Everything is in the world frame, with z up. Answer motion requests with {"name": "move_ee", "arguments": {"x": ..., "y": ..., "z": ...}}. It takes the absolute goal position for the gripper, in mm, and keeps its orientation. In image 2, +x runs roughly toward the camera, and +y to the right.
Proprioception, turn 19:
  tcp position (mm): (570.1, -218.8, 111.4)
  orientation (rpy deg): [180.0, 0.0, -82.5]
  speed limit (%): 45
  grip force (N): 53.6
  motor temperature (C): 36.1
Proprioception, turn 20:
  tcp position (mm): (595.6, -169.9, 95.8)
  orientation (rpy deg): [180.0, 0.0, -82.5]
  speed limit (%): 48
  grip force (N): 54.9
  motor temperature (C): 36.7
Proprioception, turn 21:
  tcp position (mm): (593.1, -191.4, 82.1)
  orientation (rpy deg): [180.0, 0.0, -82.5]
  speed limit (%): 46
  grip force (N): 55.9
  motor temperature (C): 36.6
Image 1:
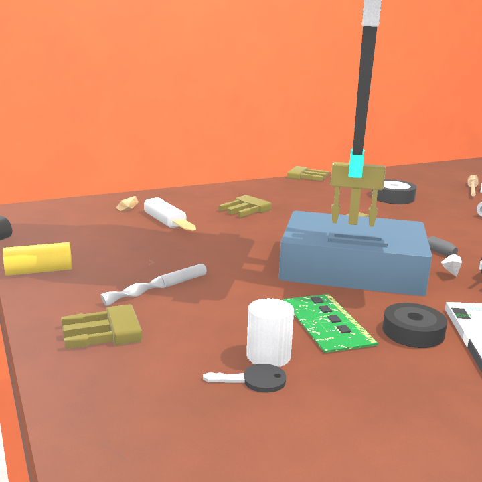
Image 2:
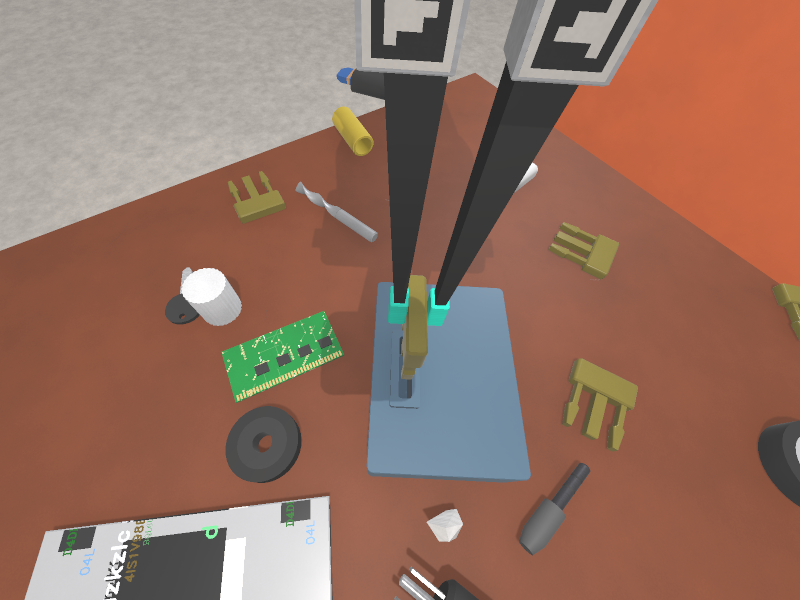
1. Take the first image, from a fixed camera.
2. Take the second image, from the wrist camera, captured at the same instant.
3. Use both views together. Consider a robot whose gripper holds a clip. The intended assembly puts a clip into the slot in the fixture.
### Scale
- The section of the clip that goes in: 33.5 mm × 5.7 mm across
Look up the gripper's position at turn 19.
(570.1, -218.8, 111.4)

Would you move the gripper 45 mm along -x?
{"name": "move_ee", "arguments": {"x": 548.1, "y": -191.4, "z": 82.1}}

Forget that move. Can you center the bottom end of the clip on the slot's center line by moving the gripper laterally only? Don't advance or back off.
{"name": "move_ee", "arguments": {"x": 597.6, "y": -190.5, "z": 82.1}}
